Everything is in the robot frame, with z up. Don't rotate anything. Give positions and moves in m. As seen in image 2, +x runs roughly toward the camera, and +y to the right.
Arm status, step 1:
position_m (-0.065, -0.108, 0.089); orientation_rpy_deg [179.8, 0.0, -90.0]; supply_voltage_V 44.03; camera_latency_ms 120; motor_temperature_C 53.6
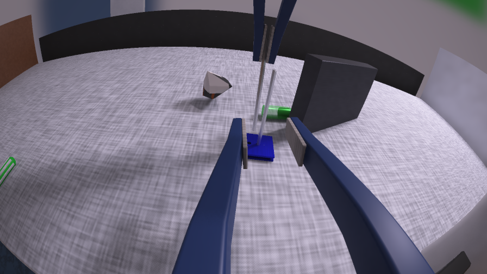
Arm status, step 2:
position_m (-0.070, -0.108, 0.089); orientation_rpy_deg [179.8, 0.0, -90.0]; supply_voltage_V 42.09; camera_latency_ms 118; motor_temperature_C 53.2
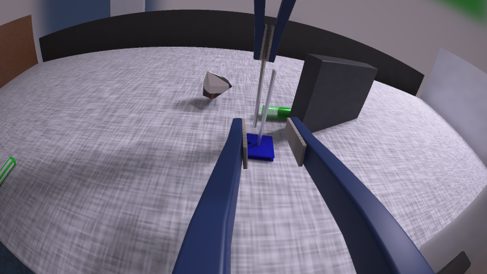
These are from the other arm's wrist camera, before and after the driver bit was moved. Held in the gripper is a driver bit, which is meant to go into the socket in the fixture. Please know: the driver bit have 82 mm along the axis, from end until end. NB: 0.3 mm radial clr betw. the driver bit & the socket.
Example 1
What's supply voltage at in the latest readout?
42.09 V
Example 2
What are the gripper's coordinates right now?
(-0.070, -0.108, 0.089)
